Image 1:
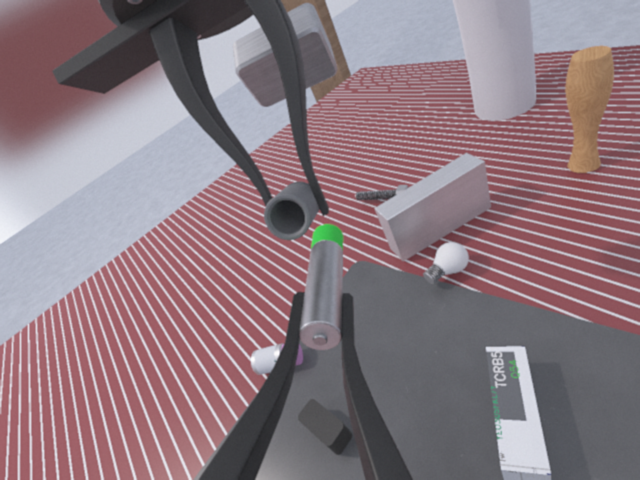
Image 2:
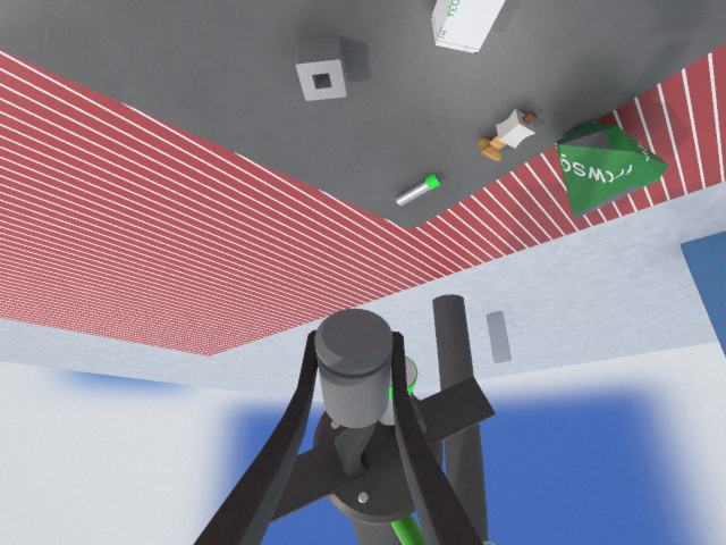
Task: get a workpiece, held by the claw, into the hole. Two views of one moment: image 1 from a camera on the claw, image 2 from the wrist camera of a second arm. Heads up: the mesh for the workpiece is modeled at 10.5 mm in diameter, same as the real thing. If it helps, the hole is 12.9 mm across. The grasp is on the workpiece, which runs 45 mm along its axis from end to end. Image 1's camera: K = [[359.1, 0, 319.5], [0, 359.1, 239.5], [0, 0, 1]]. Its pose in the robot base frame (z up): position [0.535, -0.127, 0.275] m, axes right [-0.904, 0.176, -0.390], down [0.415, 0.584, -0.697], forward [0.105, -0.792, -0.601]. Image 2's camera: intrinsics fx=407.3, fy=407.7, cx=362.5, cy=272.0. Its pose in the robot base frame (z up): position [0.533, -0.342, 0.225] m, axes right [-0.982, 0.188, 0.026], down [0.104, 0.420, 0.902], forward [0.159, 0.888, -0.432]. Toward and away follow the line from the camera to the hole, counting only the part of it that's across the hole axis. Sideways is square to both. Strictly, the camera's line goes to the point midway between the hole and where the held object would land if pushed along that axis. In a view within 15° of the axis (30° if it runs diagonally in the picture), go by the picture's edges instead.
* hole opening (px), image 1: (286, 218)
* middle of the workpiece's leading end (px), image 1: (328, 236)
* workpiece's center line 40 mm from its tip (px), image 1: (321, 324)
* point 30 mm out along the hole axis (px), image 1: (261, 247)
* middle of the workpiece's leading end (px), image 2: (399, 371)
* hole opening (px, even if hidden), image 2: (356, 397)
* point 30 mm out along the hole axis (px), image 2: (358, 450)
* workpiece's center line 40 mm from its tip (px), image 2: (389, 408)
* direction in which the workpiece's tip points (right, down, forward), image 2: [0.02, -0.54, -0.84]
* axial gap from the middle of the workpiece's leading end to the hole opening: 3.6 mm
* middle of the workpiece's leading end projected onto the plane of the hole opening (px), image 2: (400, 364)
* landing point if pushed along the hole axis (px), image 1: (329, 233)
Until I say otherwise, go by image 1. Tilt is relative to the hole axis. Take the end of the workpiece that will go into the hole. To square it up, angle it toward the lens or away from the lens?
Away from the lens
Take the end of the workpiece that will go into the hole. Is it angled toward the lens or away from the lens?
Toward the lens
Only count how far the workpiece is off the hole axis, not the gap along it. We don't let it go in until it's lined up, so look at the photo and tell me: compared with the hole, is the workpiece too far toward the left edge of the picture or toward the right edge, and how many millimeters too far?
Toward the right edge, 15.6 mm
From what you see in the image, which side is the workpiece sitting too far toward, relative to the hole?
The right
